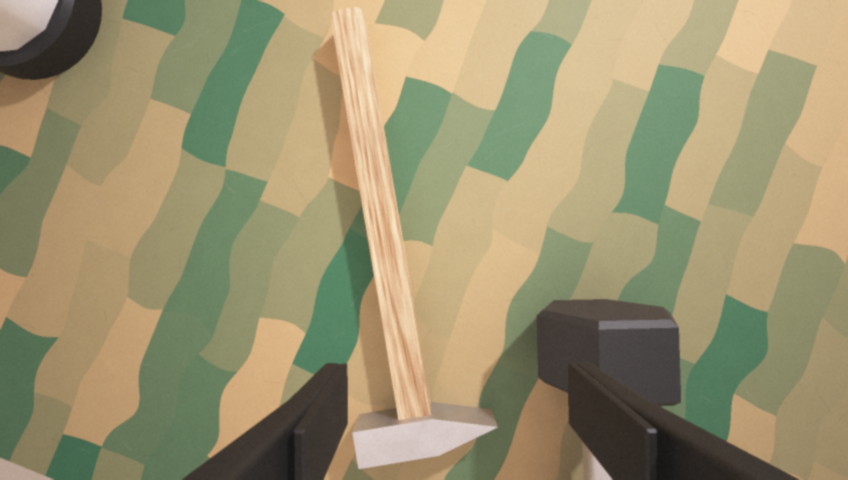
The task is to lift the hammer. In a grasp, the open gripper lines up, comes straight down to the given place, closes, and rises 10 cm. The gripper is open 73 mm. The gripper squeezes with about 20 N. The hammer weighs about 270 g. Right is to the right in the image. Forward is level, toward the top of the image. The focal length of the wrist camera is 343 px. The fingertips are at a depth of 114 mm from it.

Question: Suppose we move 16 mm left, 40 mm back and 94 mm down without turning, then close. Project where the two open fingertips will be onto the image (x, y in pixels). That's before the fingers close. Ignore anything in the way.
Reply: (357, 390) and (477, 390)

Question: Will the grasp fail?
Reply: No.

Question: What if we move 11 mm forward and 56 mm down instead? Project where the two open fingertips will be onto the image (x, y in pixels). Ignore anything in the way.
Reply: (373, 321) and (521, 320)

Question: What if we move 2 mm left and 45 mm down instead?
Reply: (366, 350) and (523, 349)

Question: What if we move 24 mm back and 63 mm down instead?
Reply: (376, 386) and (517, 386)

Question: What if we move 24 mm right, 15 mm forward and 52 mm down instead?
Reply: (421, 315) and (572, 315)
